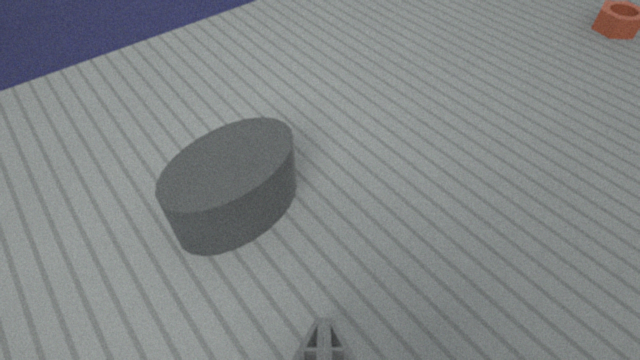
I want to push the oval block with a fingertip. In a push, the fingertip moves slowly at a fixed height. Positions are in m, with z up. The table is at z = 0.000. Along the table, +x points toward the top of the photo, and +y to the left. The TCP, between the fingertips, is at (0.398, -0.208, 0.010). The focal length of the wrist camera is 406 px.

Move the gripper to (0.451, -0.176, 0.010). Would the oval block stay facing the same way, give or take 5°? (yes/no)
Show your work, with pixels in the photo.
The push goes from (323, 328) to (245, 202).
In the photo, it goes mostly up.
The center of mass is at (234, 184). Projected to the push's height, it's at (236, 191).
The push's line passes through the center of mass.
Pushing up, through the center of mass, slides it with almost no turn.
Answer: yes

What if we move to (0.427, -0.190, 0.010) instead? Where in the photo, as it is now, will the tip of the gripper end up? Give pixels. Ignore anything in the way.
(276, 251)
